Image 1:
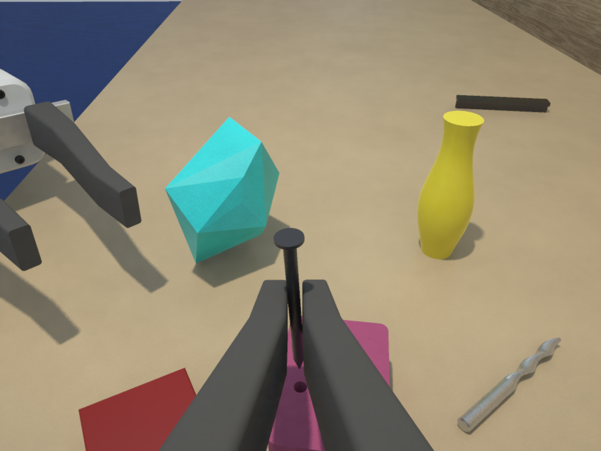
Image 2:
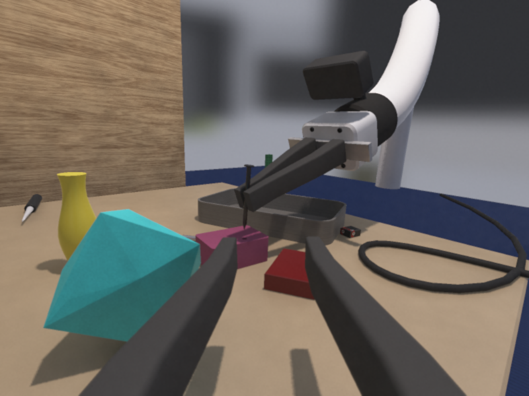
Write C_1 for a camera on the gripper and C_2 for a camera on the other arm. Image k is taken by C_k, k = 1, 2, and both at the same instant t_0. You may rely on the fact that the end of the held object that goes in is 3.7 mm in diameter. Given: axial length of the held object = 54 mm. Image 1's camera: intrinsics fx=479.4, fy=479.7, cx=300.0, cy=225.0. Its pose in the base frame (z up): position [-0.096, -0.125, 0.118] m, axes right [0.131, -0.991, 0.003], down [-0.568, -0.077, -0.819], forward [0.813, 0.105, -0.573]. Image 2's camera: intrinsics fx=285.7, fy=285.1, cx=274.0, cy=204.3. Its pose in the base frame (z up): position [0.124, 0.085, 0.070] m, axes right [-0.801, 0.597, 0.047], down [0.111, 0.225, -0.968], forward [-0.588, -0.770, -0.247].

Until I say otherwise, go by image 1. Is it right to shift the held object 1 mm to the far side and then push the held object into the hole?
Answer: No. That move goes the wrong way. Tilt the held object's upper end 3.0 degrees right, pivoting on its bottom. Shift the held object 1 mm to the near side. Then guide it straight in.

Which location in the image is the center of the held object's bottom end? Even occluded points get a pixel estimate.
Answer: (299, 368)

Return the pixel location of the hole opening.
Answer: (300, 386)

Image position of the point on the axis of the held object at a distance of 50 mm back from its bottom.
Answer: (290, 250)

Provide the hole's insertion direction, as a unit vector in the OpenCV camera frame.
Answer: [0.00, 0.82, 0.57]

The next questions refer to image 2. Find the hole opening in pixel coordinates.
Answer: (244, 238)

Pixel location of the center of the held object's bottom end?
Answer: (244, 229)

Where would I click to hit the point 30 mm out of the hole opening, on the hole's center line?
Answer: (245, 204)

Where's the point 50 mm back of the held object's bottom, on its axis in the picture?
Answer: (248, 170)

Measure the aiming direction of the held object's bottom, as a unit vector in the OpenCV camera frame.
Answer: [-0.10, 0.96, 0.27]

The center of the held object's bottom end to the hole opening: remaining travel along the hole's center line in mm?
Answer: 9 mm

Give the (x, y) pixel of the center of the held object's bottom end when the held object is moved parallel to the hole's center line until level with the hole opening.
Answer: (244, 238)

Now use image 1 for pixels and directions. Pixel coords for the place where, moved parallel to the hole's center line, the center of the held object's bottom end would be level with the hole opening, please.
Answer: (299, 385)
